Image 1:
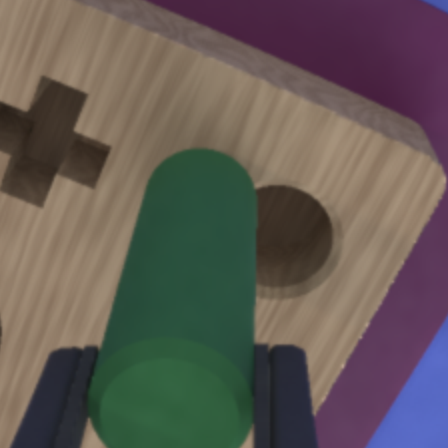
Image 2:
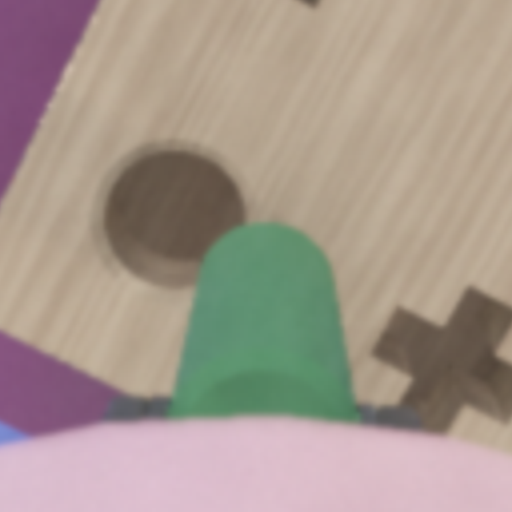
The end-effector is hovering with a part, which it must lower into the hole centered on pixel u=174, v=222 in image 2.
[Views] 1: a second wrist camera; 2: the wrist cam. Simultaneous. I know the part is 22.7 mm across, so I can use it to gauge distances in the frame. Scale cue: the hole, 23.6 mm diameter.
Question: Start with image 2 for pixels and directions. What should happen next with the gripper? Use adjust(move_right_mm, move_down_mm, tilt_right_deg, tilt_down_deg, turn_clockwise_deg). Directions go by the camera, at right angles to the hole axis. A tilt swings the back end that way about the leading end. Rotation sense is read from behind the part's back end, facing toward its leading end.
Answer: adjust(-15.0, -10.7, 0, 1, 0)
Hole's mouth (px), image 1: (277, 241)
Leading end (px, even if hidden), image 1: (201, 197)
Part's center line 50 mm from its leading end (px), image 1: (183, 314)
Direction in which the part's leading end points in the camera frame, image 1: [0.00, -0.48, 0.88]
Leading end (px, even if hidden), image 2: (266, 286)
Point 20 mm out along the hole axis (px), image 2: (165, 249)
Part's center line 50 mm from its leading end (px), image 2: (264, 374)
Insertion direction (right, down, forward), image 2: [0.03, -0.27, 0.96]
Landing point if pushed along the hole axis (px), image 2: (266, 286)
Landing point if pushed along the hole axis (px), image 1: (201, 196)
